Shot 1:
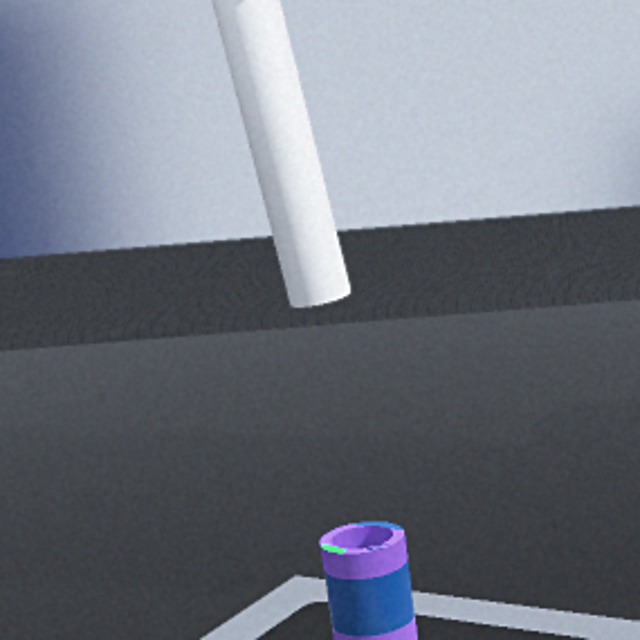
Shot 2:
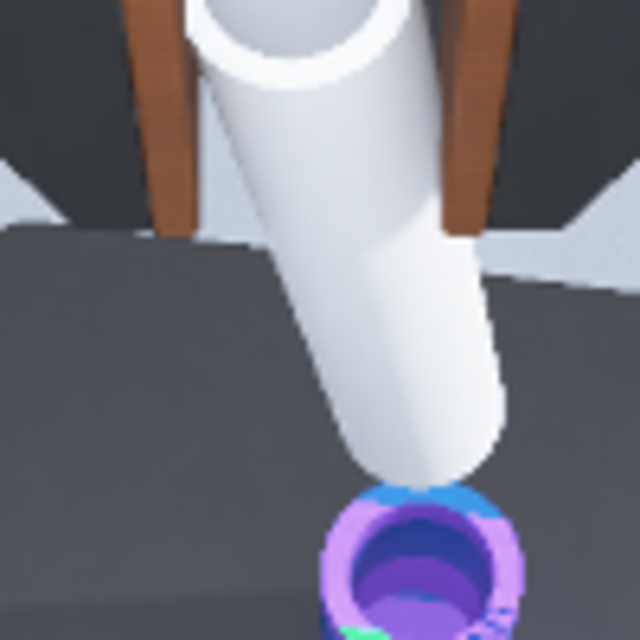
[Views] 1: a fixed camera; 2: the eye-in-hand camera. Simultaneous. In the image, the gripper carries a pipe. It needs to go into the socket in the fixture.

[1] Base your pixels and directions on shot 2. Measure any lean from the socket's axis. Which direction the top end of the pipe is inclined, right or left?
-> It is inclined to the left.

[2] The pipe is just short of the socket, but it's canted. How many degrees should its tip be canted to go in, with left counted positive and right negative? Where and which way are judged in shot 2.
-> +6°

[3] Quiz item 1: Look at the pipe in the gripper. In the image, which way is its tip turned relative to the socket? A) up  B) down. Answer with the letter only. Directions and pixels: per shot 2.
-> A

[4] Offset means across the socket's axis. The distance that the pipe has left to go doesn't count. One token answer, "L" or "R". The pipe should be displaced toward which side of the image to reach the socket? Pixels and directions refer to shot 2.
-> R

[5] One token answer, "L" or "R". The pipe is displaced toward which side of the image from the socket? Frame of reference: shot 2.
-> L
